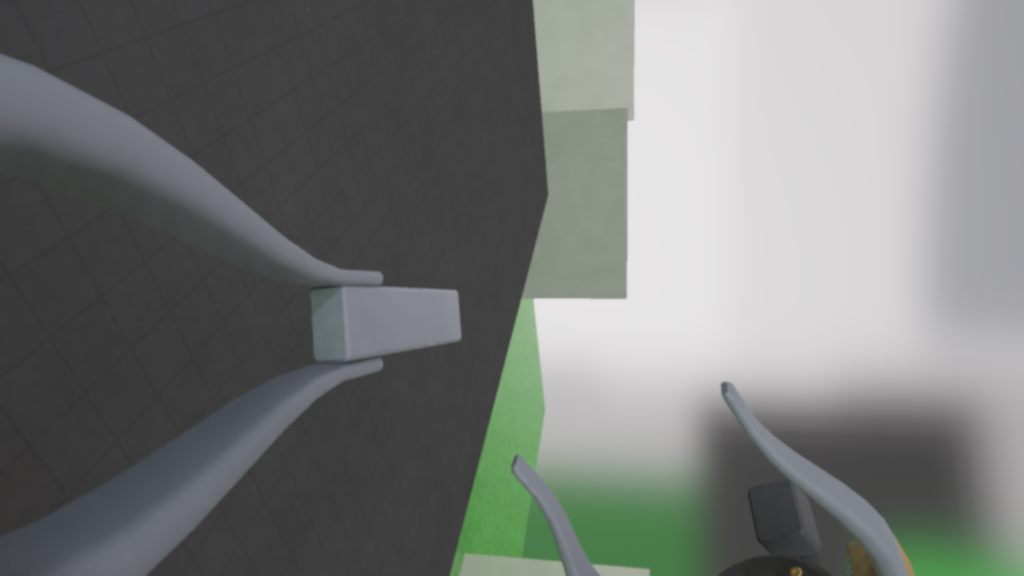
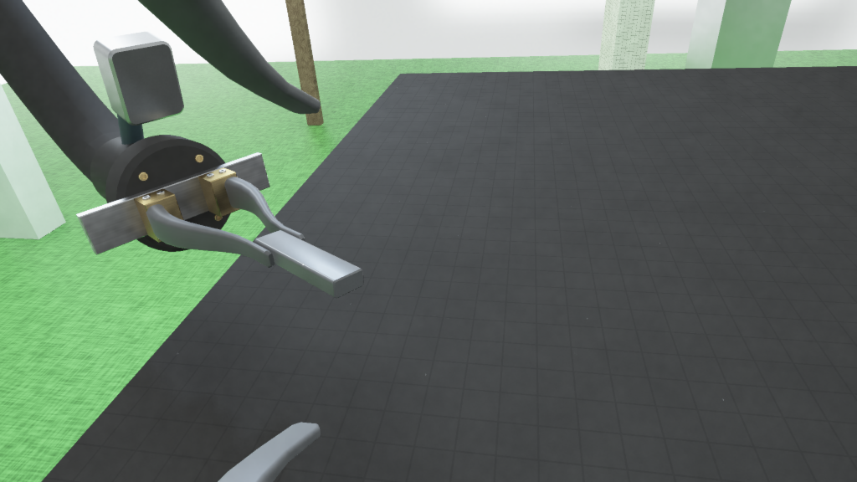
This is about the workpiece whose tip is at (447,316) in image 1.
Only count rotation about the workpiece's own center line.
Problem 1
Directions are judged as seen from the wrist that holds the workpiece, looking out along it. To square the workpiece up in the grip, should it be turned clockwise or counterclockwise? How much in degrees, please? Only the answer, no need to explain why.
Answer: 5 deg clockwise

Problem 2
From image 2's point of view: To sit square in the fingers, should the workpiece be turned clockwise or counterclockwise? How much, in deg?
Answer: 5 deg counterclockwise

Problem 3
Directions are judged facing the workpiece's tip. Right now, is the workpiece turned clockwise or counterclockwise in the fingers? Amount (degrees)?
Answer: 5 deg clockwise

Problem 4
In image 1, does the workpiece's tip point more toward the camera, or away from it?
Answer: Away
